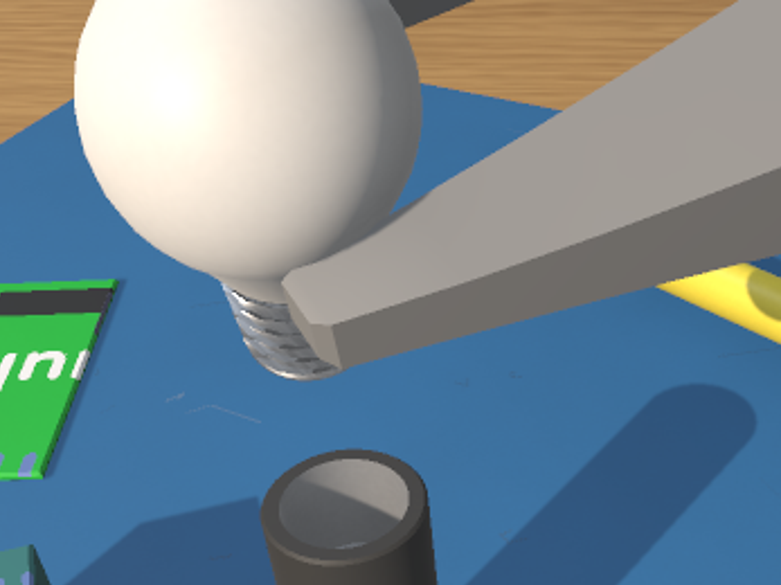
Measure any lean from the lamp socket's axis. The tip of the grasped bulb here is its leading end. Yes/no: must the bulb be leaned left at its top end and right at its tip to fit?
no
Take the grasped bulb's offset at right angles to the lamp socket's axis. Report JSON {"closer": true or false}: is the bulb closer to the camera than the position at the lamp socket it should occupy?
{"closer": false}
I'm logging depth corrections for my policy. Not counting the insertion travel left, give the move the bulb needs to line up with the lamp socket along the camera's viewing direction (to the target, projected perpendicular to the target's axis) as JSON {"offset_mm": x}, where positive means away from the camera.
{"offset_mm": -0.7}
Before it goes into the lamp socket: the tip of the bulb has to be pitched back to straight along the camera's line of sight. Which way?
Toward the lens
